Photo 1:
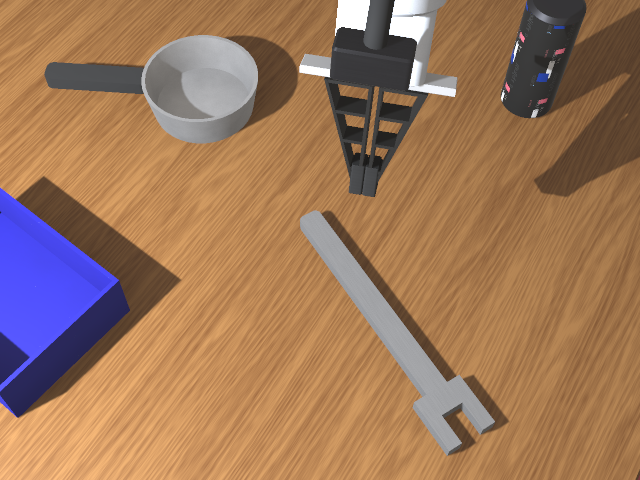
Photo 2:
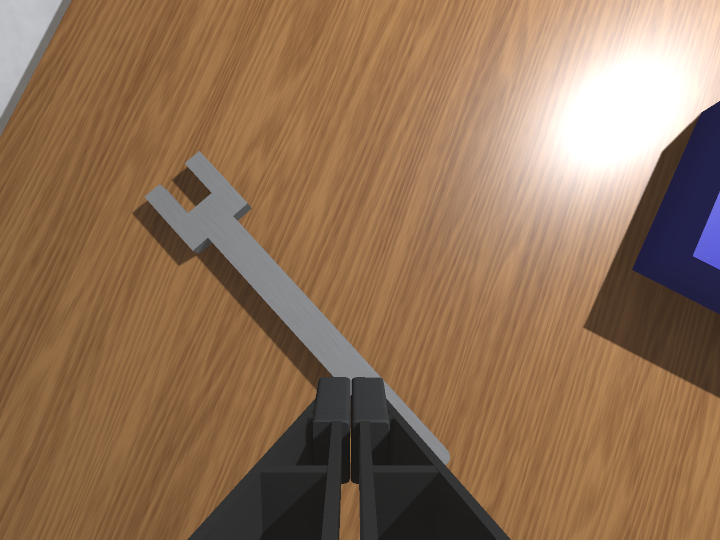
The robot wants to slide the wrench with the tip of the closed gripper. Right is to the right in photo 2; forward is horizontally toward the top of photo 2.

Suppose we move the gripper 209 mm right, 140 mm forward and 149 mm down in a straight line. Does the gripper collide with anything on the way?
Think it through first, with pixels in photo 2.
Path of the gripper's tip: (350, 404) to (652, 161)
Height above the table: 147 mm to -2 mm
After 259 mm, a finger hits the tray at (719, 193).
Answer: Yes.
